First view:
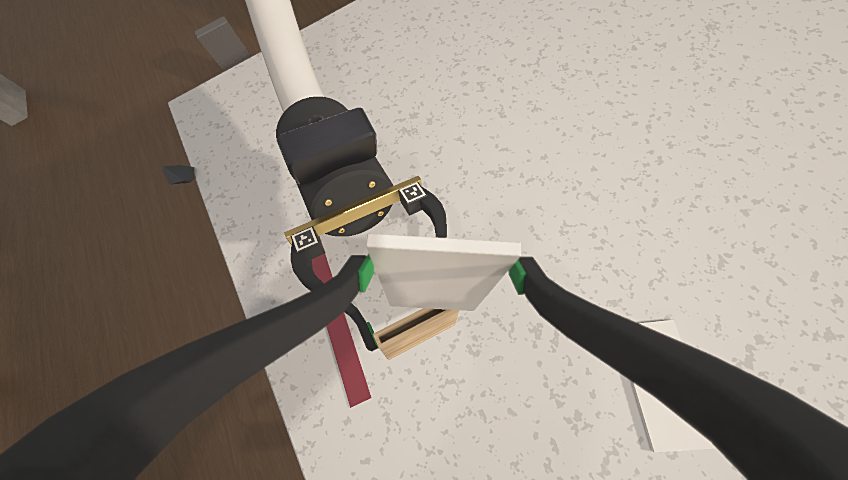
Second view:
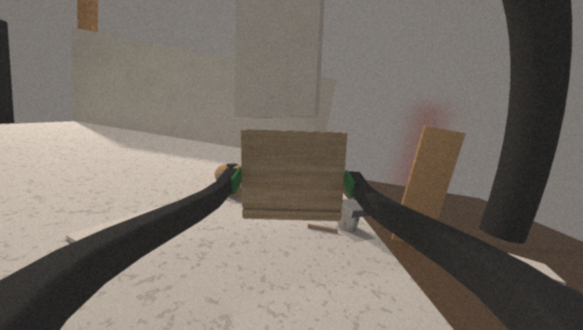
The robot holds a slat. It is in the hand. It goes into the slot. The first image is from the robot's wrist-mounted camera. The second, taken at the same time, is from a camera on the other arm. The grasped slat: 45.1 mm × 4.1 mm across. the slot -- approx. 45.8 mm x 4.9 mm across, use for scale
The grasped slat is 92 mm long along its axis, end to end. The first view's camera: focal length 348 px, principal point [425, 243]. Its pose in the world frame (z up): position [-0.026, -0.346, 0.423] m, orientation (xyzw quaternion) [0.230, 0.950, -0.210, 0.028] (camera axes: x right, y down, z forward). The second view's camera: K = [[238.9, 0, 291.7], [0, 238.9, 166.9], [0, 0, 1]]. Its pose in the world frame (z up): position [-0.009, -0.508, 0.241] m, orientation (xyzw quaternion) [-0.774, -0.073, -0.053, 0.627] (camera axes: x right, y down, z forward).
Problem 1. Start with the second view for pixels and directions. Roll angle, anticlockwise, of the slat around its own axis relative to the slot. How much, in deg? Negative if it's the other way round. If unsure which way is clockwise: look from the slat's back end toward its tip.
-31
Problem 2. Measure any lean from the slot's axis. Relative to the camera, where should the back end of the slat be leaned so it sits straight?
Toward the camera
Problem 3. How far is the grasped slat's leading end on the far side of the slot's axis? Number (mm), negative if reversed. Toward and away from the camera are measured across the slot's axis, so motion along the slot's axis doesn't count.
-1.7
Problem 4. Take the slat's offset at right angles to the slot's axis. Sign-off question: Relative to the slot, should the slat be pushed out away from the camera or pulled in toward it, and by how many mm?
Out away from the camera, 1.7 mm
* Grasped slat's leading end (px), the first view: [432, 304]
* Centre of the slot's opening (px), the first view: [417, 319]
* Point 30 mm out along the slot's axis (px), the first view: [415, 303]
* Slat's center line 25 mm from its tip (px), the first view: [434, 294]
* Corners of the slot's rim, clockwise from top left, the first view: [377, 335], [451, 297], [456, 304], [381, 343]
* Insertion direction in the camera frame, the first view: [0.01, 0.45, 0.89]
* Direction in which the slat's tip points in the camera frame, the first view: [-0.02, 0.36, 0.93]
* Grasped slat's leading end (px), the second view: [272, 117]
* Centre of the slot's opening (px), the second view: [294, 131]
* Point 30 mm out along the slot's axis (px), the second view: [295, 64]
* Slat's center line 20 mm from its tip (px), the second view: [274, 73]
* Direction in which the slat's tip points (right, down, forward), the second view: [-0.04, 0.99, 0.10]
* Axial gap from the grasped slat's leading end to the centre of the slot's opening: 6.1 mm
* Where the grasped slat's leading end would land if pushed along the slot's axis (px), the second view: [272, 130]
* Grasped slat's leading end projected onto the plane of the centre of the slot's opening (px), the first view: [432, 308]
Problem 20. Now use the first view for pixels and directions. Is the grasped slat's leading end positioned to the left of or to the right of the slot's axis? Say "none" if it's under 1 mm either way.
Right
